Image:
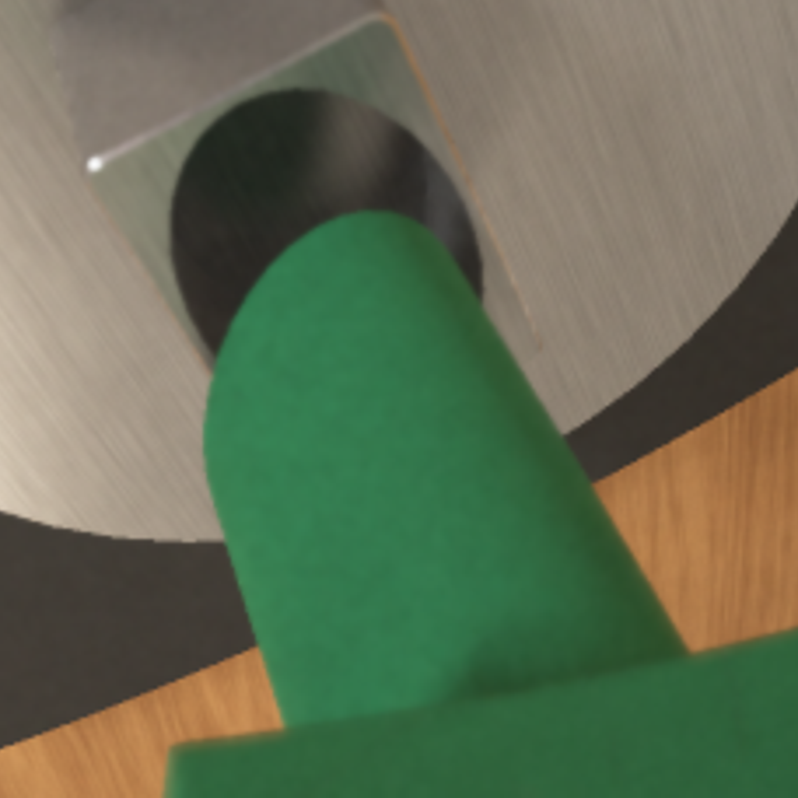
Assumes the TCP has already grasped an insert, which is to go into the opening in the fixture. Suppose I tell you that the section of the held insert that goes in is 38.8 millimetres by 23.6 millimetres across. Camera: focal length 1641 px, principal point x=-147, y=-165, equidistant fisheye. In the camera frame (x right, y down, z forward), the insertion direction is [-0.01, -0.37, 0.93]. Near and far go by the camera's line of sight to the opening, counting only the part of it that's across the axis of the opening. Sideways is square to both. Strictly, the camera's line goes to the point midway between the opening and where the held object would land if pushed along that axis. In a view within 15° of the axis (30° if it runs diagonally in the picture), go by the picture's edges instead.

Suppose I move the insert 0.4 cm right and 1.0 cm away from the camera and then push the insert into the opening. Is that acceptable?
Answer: Not yet. That move goes the wrong way. Swing the insert's rear end 2.2° left and 2.8° away from the camera, pivoting on its leading end. Roll it 28.8° counterclockwise, as seen from its rear end. Move the insert 0.4 cm right and 1.0 cm towards the camera. Then guide it straight in.

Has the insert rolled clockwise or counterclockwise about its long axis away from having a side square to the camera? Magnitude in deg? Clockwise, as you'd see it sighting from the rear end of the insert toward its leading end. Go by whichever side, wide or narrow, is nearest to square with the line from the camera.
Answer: clockwise, 24.9°
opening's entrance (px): x=333, y=274
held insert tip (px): x=339, y=404
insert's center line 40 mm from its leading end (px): x=494, y=758
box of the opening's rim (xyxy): [170, 89, 483, 430]
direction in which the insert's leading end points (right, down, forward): [-0.03, -0.32, 0.95]
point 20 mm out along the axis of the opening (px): x=401, y=434
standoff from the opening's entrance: 0.4 cm
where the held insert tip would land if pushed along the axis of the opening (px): x=327, y=373
